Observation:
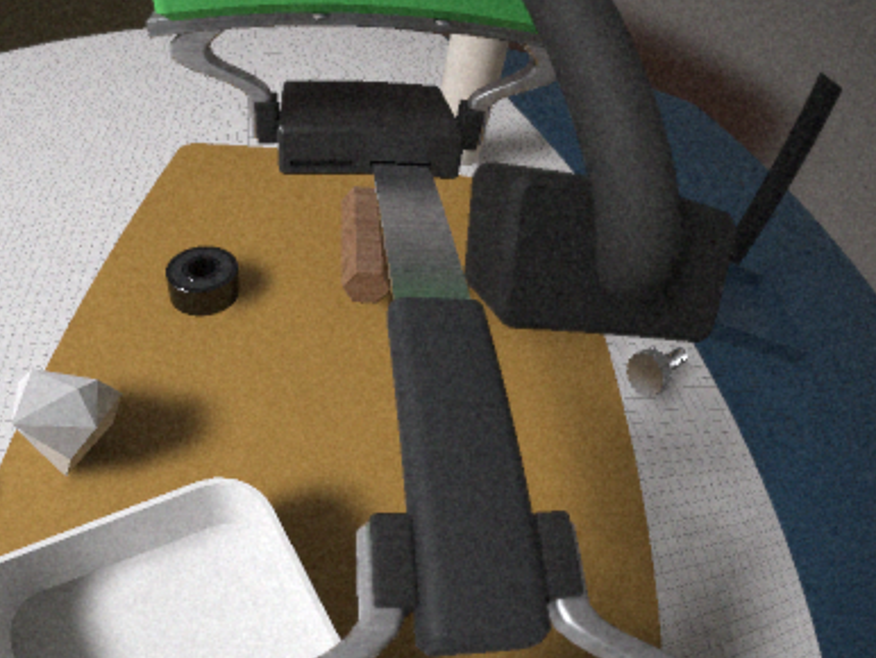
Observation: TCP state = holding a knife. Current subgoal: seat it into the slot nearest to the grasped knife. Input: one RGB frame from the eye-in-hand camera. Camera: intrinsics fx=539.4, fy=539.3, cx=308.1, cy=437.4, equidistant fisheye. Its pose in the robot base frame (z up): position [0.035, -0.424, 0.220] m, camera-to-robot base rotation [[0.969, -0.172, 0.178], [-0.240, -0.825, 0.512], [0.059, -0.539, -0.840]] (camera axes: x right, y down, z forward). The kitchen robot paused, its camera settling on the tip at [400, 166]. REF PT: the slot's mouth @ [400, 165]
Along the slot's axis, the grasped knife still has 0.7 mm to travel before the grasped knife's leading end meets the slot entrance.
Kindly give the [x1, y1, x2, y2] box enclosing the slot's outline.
[369, 160, 430, 170]
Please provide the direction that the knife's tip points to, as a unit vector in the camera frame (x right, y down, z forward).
[0.00, -0.85, 0.53]
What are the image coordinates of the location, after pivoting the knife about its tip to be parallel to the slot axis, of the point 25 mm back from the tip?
[410, 205]
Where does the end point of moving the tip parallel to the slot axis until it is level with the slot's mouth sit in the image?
[400, 165]
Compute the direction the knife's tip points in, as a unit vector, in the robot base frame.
[0.24, 0.97, 0.01]
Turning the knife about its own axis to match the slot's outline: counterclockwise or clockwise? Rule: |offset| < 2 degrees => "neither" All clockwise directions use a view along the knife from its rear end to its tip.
neither
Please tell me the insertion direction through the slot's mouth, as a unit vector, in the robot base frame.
[0.25, 0.97, 0.01]
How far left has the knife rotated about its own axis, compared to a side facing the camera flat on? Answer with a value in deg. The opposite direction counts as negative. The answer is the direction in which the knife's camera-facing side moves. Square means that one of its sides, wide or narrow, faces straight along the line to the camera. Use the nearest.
-18
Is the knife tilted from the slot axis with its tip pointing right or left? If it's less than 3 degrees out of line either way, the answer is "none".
none
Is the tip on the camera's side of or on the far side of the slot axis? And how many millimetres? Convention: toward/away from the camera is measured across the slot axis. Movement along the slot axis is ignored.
0.0 mm
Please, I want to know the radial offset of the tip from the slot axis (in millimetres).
0.0
